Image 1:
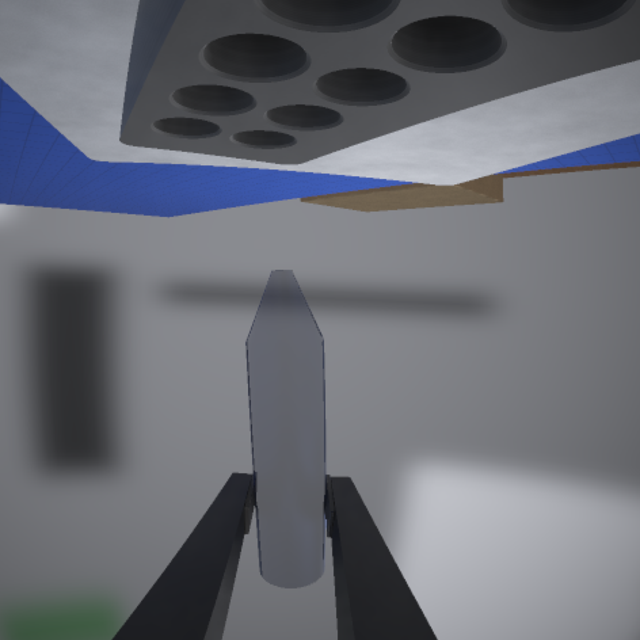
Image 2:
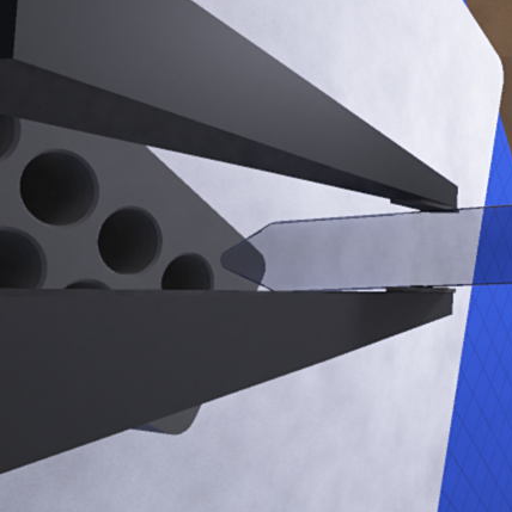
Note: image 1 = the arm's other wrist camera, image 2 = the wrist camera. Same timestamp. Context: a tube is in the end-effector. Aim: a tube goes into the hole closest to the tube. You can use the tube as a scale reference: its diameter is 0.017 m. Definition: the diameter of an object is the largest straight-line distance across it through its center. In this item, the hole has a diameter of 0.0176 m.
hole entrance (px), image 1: [303, 118]
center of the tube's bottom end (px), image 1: [281, 270]
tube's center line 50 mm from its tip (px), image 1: [289, 481]
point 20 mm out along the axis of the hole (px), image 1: [301, 202]
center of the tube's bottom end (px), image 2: [226, 260]
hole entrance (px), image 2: [131, 241]
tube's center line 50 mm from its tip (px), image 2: [413, 249]
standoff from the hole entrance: 35 mm
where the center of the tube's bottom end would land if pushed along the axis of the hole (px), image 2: [112, 254]
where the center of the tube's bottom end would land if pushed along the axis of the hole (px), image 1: [287, 111]
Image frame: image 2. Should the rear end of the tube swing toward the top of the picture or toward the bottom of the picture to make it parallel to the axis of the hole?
down
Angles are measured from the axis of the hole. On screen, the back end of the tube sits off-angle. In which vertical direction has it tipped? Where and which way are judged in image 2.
Up
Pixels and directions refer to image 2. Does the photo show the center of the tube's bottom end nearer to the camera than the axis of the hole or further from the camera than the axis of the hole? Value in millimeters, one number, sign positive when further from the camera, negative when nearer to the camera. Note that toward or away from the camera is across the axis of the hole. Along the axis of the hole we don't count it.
-5
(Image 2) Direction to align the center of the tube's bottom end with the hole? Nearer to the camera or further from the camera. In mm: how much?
further, 5 mm
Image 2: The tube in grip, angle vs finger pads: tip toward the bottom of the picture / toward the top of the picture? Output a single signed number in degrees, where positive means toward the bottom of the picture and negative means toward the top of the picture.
4
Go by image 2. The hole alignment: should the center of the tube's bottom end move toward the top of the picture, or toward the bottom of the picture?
up
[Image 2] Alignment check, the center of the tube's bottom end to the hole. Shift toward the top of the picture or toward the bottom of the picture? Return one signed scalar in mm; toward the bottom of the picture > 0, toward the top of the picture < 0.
-4
